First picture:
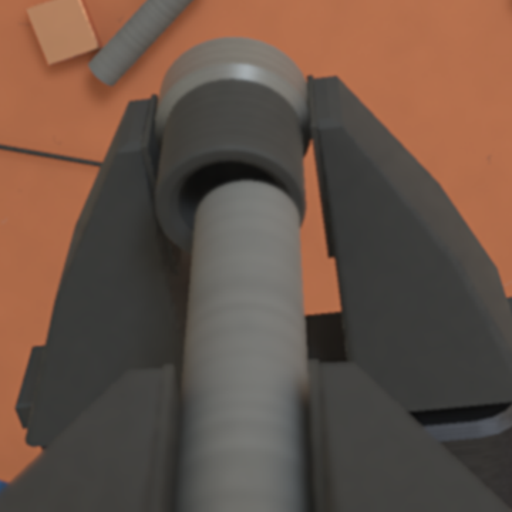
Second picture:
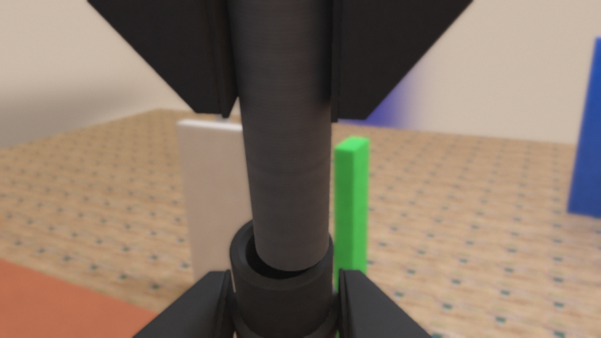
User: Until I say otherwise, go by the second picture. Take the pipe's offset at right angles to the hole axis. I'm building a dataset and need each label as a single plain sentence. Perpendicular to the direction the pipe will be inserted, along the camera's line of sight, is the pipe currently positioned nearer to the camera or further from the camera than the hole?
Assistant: It is positioned nearer to the camera.
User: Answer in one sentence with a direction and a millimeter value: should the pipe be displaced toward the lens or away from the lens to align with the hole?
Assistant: It should be displaced 1 mm away from the lens.
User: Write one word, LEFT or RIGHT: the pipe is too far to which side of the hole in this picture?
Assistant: RIGHT
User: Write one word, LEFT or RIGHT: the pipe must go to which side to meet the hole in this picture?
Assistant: LEFT
